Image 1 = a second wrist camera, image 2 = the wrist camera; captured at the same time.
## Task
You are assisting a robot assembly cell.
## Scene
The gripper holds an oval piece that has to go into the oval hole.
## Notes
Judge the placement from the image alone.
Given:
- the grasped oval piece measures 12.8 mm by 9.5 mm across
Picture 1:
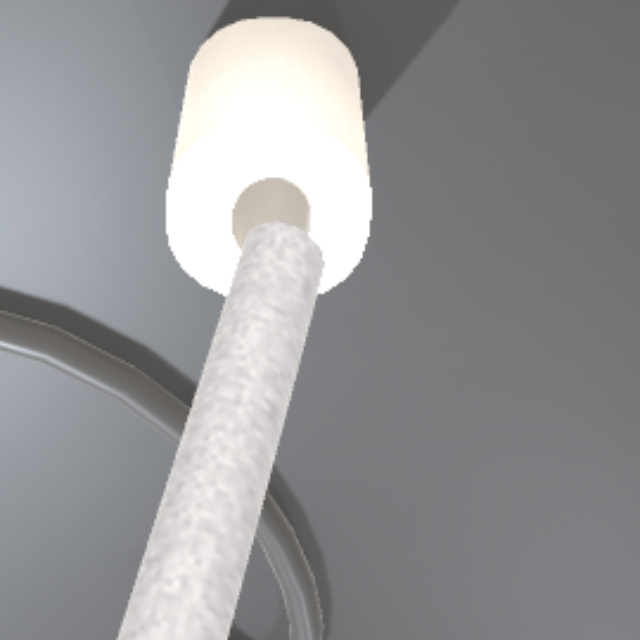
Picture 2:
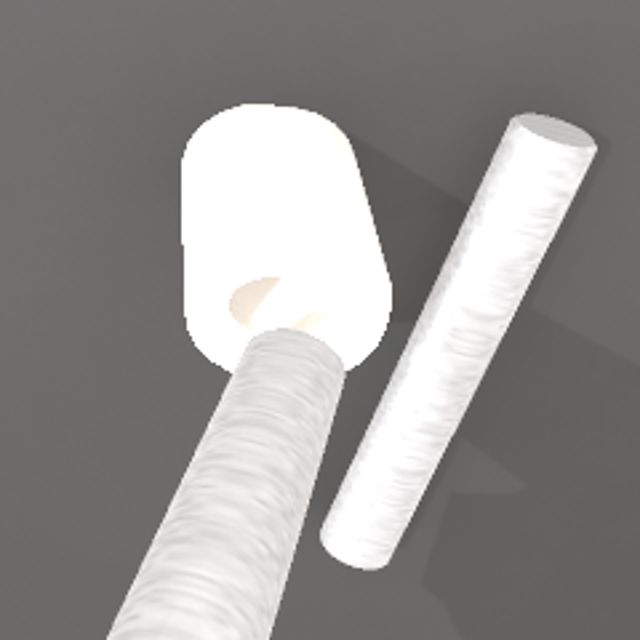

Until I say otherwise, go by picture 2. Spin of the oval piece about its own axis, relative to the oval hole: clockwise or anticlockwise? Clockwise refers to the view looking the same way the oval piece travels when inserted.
Anticlockwise
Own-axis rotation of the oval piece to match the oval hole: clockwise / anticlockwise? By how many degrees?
Clockwise, 4 degrees
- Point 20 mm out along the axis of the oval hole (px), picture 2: (295, 422)
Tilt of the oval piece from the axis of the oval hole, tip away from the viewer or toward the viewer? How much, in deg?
Away, 16 degrees
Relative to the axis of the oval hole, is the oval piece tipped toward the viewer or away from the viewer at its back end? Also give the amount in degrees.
Toward, 16 degrees
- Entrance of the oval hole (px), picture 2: (279, 309)
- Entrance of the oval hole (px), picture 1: (271, 224)
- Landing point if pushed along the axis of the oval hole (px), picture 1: (285, 214)
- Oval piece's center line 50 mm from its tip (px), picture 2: (194, 625)
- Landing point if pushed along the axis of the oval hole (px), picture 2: (288, 321)
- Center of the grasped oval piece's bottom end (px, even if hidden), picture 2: (295, 361)
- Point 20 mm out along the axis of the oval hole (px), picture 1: (267, 327)
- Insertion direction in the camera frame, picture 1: [0.16, -0.56, 0.81]
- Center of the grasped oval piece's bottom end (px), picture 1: (285, 251)
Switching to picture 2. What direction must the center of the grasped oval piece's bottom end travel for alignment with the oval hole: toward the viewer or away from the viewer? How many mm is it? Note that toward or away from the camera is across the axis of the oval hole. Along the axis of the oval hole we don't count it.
Toward, 2.0 mm
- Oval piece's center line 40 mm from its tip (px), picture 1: (191, 573)
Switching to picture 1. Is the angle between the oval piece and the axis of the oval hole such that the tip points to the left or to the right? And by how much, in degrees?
Right, 12 degrees
